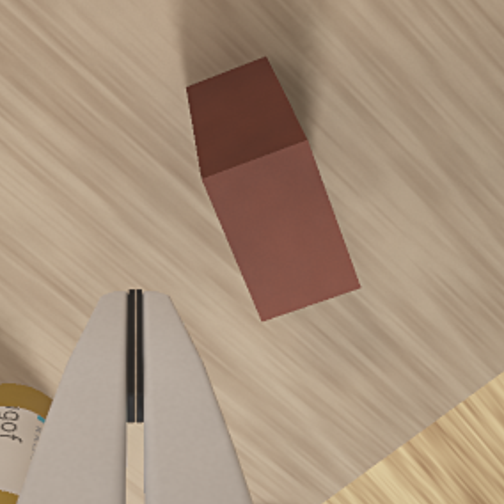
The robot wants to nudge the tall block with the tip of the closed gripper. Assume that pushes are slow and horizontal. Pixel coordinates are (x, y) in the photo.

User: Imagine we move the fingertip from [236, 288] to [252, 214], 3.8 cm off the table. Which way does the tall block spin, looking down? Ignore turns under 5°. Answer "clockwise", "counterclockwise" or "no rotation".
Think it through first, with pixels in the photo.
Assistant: In the photo, it goes mostly up.
The center of mass is at [264, 176]. Projected to the push's height, it's at [262, 172].
The push's line passes through the center of mass.
Pushing up, through the center of mass, slides it with almost no turn.
Answer: no rotation
